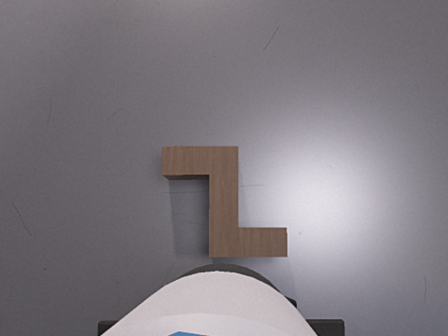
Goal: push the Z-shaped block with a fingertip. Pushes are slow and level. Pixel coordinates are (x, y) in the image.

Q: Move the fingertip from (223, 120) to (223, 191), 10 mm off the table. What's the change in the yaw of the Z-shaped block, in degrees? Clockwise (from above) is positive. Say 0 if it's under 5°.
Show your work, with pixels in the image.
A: In the image, it goes mostly down.
The center of mass is at (224, 202).
The push's line passes through the center of mass.
Pushing down, through the center of mass, slides it with almost no turn.
Answer: 0
